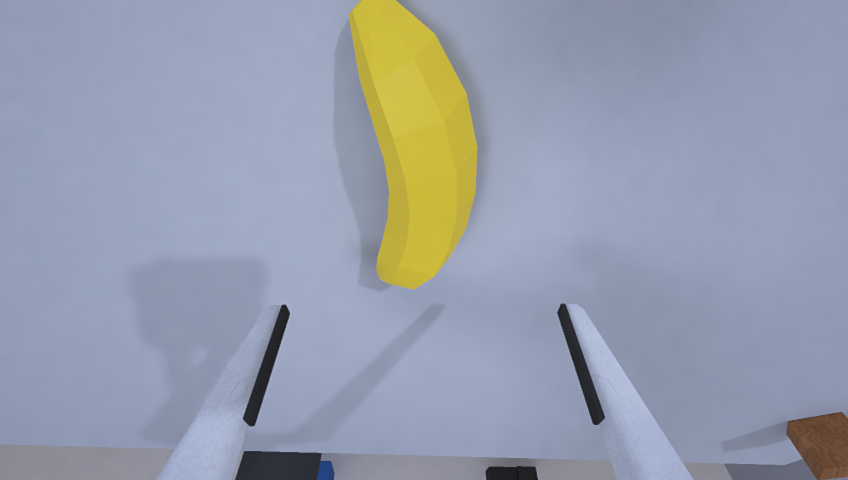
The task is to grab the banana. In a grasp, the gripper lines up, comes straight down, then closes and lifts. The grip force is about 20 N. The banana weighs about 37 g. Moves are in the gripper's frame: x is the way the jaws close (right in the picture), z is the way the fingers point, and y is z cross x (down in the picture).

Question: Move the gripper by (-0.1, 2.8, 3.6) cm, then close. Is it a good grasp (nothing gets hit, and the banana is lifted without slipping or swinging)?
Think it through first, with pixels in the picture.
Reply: Open fingertips: (326, 277) and (516, 276)
Their height above the table: 0.5 cm
Way in: clear.
The fingers overlap it by 0.6 cm from their tips.
They meet a corner or a slope.
That's too steep for friction to hold.
Answer: No

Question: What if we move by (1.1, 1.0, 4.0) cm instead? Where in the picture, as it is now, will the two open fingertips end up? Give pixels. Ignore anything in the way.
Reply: (349, 240) and (551, 239)

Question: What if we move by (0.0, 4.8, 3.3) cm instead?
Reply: (335, 309) and (511, 308)
